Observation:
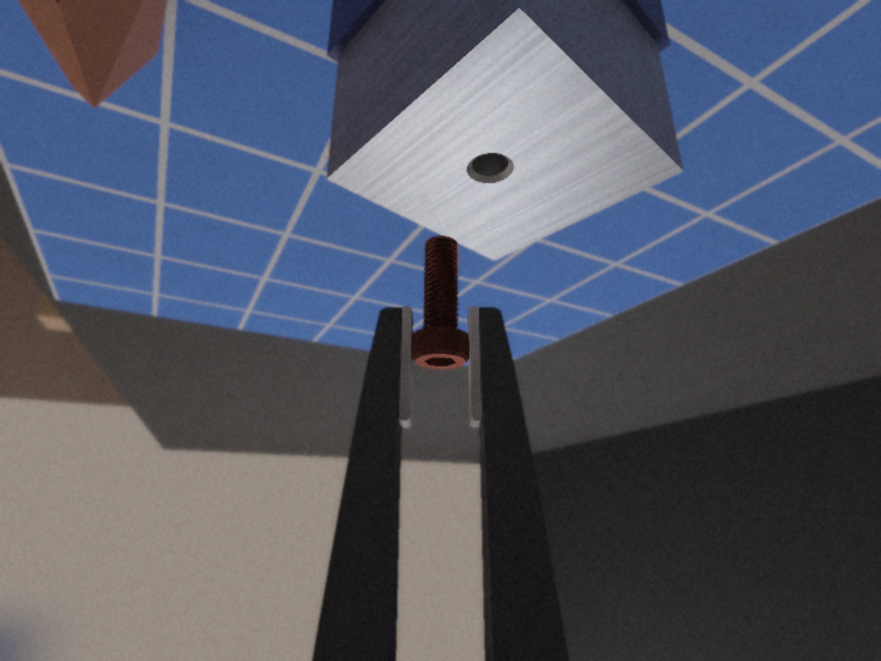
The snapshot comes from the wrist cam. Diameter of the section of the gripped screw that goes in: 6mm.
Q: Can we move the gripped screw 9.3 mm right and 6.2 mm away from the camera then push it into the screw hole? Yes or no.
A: Yes. It's already straight, so go ahead.
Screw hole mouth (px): [490, 168]
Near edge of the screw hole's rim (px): [490, 156]
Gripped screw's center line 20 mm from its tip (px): [440, 352]
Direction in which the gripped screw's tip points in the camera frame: [0.01, -0.93, 0.36]
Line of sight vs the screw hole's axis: 52 degrees
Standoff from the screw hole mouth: 20.3 mm
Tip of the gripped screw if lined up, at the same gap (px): [493, 259]
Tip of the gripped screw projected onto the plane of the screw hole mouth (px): [441, 149]
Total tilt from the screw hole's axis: 1 degree
